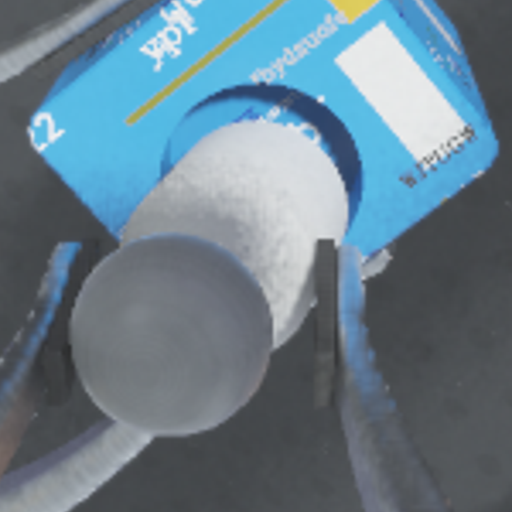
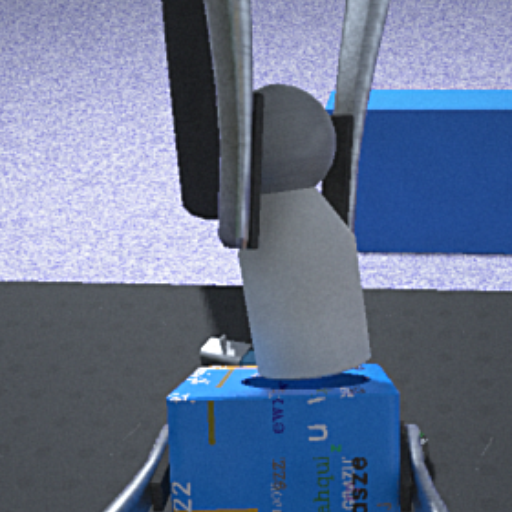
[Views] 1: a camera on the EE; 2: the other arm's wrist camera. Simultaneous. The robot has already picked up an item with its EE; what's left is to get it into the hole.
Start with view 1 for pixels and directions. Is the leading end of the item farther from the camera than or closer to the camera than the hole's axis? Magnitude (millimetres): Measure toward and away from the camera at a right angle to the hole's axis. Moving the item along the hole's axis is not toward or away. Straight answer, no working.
Farther, 2.3 mm
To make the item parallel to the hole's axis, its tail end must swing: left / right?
Right
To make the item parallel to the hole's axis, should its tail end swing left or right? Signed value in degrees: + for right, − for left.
10
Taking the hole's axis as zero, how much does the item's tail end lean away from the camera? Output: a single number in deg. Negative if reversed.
0
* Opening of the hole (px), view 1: [261, 181]
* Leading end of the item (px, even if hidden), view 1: [260, 206]
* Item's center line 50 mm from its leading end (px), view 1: [154, 358]
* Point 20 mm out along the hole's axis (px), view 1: [254, 234]
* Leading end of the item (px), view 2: [314, 365]
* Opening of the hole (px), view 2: [306, 380]
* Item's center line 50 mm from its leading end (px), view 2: [275, 106]
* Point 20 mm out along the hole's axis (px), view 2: [303, 281]
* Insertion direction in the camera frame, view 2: [0.01, 0.99, 0.14]
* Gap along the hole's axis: 3.2 mm
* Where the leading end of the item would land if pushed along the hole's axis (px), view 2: [314, 380]
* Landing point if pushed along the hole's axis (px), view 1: [261, 197]
